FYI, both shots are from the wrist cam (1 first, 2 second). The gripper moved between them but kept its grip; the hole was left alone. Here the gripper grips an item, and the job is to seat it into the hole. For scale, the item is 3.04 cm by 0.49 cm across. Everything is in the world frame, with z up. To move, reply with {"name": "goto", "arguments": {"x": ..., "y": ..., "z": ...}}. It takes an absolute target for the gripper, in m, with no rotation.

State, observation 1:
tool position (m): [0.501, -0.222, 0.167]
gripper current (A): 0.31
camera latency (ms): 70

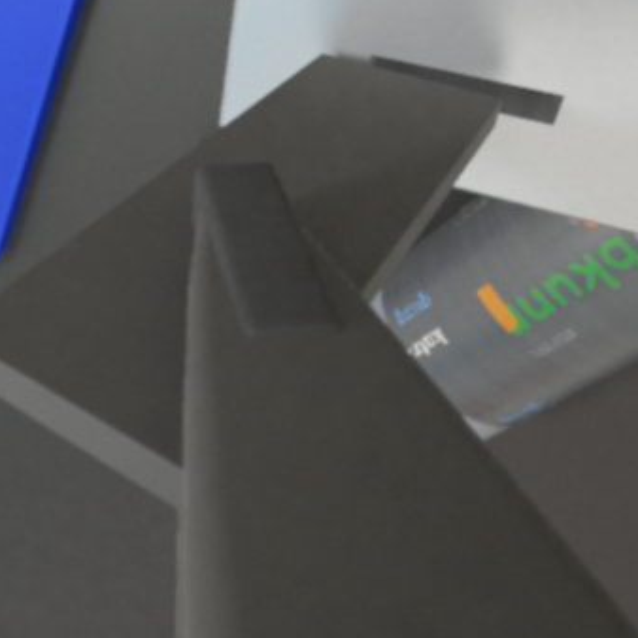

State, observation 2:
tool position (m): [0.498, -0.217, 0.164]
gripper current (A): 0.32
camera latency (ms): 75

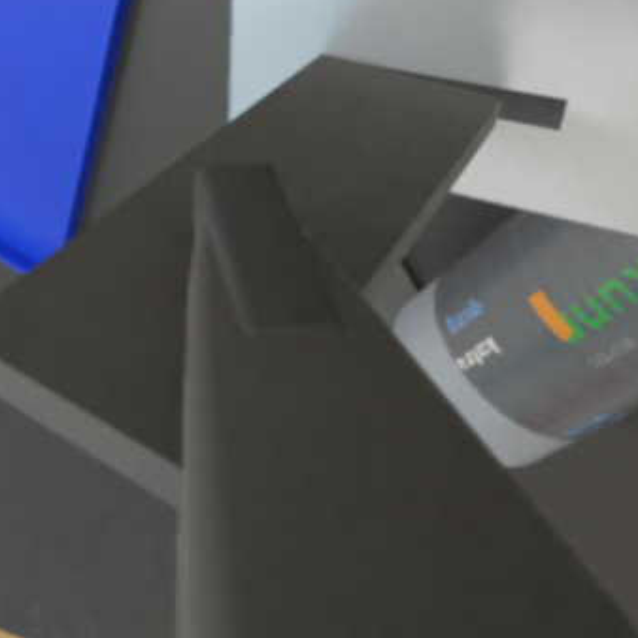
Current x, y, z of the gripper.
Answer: [0.498, -0.217, 0.164]
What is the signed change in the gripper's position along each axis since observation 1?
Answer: [-0.003, 0.005, -0.003]
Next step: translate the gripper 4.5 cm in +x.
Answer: {"name": "goto", "arguments": {"x": 0.543, "y": -0.217, "z": 0.164}}
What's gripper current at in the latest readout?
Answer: 0.32 A
